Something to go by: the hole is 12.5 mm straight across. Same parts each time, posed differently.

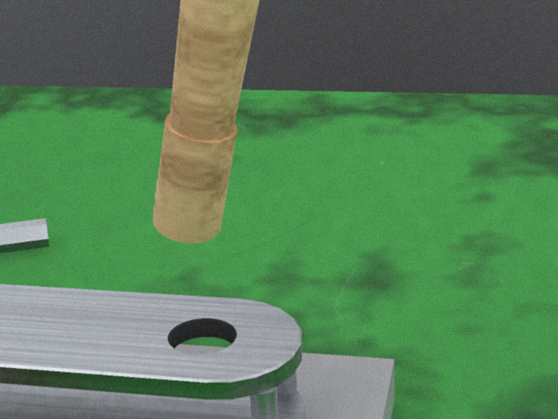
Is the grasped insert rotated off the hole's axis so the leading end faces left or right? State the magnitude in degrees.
Left, 11°

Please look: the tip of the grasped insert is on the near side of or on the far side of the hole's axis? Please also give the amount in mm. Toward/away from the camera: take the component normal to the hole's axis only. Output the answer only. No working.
Near side, 8 mm

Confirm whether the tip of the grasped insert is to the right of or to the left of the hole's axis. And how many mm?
Left, 1 mm
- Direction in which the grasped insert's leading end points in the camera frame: [-0.14, 0.85, 0.51]

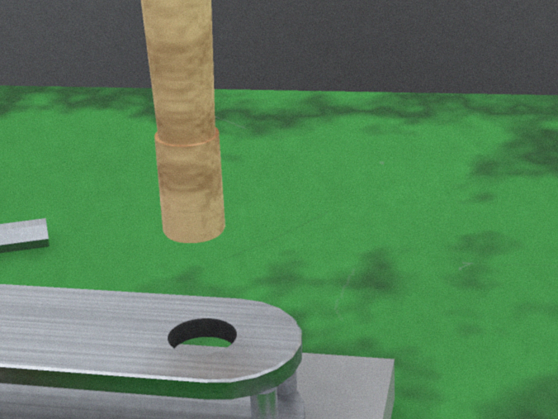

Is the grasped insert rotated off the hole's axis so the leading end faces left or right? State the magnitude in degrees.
0°

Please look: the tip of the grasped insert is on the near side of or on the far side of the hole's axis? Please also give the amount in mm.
Far side, 12 mm
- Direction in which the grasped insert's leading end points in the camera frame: [0.06, 0.90, 0.42]

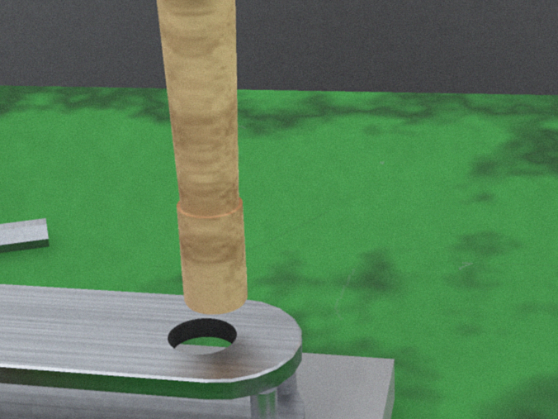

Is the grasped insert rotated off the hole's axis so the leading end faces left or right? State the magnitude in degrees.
0°

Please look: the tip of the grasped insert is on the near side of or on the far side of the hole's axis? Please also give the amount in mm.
Far side, 2 mm

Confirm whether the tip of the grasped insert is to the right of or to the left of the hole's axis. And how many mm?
Right, 3 mm
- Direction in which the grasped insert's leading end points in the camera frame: [0.05, 0.91, 0.42]

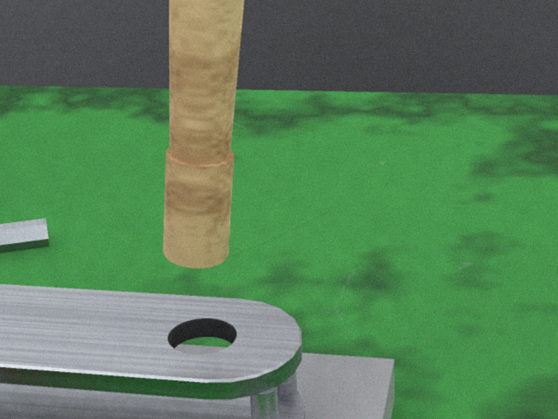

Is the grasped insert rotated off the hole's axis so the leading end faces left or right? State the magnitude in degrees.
Left, 6°

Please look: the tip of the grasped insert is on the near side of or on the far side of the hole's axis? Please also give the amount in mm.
0 mm

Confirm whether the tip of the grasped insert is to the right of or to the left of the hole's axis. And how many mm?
0 mm
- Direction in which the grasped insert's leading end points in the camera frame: [-0.05, 0.91, 0.41]

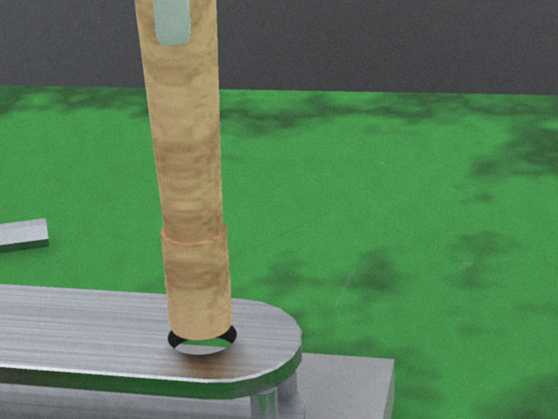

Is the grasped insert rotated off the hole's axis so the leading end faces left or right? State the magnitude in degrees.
0°

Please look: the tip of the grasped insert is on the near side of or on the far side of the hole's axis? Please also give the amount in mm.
0 mm

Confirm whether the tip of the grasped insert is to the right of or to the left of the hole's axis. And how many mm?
0 mm
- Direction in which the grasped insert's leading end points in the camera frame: [0.06, 0.90, 0.42]

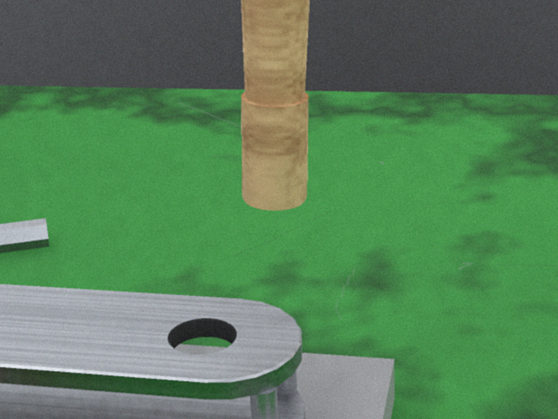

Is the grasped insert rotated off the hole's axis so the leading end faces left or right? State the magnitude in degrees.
Left, 3°

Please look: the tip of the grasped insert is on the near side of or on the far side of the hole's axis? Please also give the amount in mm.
Far side, 6 mm

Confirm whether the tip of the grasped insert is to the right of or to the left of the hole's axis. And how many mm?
Right, 15 mm
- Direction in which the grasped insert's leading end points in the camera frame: [0.01, 0.92, 0.39]

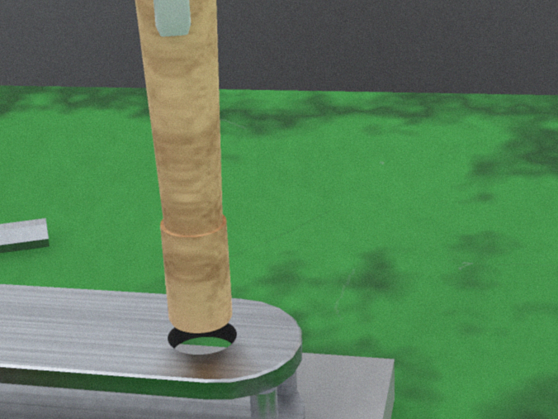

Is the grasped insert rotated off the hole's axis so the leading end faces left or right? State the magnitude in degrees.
0°

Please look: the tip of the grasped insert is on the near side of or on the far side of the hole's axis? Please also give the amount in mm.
0 mm

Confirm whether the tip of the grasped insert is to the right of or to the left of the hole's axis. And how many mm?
0 mm
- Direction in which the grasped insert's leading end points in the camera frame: [0.06, 0.90, 0.42]

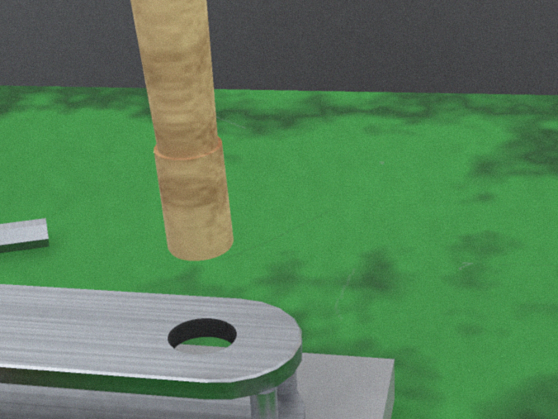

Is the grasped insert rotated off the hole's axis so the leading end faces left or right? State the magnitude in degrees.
Right, 3°

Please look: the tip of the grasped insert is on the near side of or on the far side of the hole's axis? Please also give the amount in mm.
Near side, 1 mm

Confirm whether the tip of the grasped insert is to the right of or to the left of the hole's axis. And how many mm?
Right, 1 mm
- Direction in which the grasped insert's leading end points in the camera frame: [0.11, 0.89, 0.43]
